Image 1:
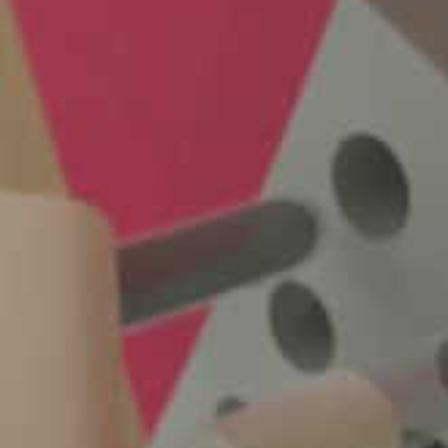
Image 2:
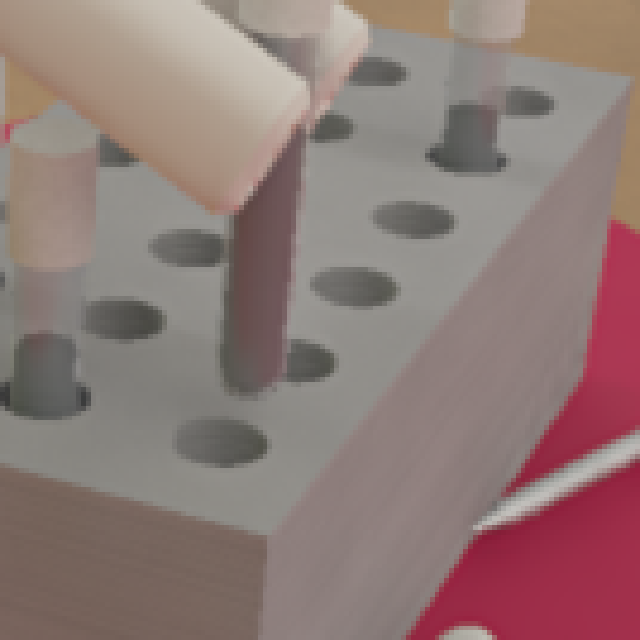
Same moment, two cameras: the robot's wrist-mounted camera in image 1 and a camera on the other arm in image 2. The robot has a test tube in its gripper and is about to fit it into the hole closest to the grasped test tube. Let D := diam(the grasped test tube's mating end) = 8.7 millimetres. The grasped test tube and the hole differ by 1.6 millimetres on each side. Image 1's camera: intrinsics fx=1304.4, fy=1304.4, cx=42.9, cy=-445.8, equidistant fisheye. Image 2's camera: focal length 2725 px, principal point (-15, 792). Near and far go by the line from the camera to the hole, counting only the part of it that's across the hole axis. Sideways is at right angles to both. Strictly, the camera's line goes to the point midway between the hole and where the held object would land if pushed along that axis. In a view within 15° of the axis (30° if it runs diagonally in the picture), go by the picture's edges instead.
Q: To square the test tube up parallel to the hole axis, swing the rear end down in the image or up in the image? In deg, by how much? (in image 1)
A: up, 1 degree
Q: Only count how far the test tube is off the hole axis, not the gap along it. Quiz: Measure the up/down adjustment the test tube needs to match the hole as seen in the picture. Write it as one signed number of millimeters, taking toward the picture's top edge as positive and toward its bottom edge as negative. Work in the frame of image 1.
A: +1.4 mm
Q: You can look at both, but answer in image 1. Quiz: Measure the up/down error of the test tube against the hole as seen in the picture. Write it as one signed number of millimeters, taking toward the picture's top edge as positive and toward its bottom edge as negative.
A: -1.4 mm
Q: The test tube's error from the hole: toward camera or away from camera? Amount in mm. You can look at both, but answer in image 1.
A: Away from camera, 4.5 mm.
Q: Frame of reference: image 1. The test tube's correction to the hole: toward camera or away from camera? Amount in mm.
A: Toward camera, 4.5 mm.
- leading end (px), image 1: (316, 221)
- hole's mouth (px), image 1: (369, 187)
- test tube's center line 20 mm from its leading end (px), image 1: (149, 278)
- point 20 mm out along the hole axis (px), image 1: (207, 242)
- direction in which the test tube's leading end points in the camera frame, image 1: [0.88, -0.01, 0.47]
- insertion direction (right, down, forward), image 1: [0.88, 0.01, 0.48]
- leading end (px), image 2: (246, 396)
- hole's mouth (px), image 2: (219, 442)
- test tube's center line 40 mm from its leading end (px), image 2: (278, 77)
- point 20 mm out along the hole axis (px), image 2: (232, 291)
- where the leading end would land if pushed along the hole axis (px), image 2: (243, 428)
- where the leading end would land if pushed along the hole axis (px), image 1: (348, 209)
